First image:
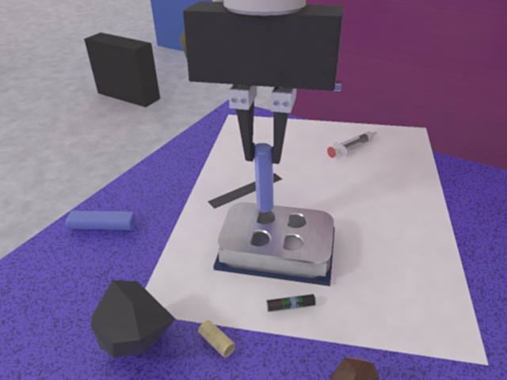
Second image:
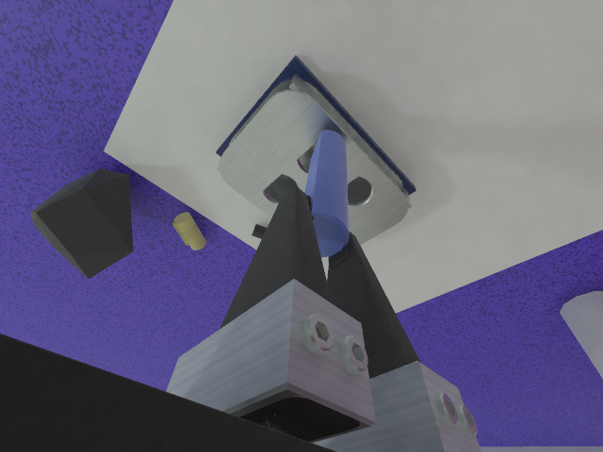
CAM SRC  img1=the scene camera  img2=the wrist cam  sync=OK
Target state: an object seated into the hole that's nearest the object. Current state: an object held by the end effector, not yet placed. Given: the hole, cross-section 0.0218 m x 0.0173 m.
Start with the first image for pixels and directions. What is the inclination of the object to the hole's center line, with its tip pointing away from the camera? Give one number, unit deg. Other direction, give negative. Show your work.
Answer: If it were straight, the object would be seen about 50° from end-on
It's seen about 52° from end-on
Its back end leans 52 - 50 = 2° away from the camera, so its tip points toward the camera
=> -2
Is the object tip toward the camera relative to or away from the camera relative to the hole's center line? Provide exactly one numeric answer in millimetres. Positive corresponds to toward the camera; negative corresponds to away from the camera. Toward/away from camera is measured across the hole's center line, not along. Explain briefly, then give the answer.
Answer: The first image: tip at [264, 206], hole at [264, 216]
The second image: tip at [326, 148], hole at [317, 158]
Let g be the gap along the axis, d the offset away from the first image's camera, and s the offset to the right in the first image
s ≈ -0.6 mm
In the first image it looks 10.5 mm out along the axis: 0.76 g + 0.65 d = 10.5
In the second image it looks -5.5 mm out along the axis: 0.48 g - 0.76 d + 0.43 s = -5.5
Solving: g = 5.1 mm, d = 10.1 mm
=> -10.1
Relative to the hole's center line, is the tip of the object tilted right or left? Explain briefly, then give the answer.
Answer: Tip at [264, 206]
50 mm back along its center line: [262, 167]
If it were straight, that would be at [263, 167]
The difference has a component of 1.4 px left
At about 1.02 px/mm, that's 1.4 / 1.02 = 1.4 mm
Its back end leans asin(1.4 / 50) = 2° that way, so its tip points right
=> right
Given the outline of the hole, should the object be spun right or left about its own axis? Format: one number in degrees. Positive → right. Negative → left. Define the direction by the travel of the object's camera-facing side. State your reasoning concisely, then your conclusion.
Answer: Across its tip, its midline runs from [257, 208] to [270, 205]
Matched to the hole, that would run from [257, 206] to [270, 207]
So it's rolled about 25° right
=> -25
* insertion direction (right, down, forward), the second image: [0.09, -0.67, 0.73]
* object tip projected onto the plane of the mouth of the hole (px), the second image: [326, 143]
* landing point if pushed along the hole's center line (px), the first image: [264, 210]
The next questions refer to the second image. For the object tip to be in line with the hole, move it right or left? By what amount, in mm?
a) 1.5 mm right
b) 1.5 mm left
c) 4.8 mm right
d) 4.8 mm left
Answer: d
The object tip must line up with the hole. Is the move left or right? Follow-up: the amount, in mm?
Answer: 4.8 mm left
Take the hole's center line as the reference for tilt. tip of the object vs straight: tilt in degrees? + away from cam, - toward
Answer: +2°
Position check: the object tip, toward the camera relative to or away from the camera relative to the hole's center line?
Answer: toward
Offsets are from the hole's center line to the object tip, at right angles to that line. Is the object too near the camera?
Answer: Yes
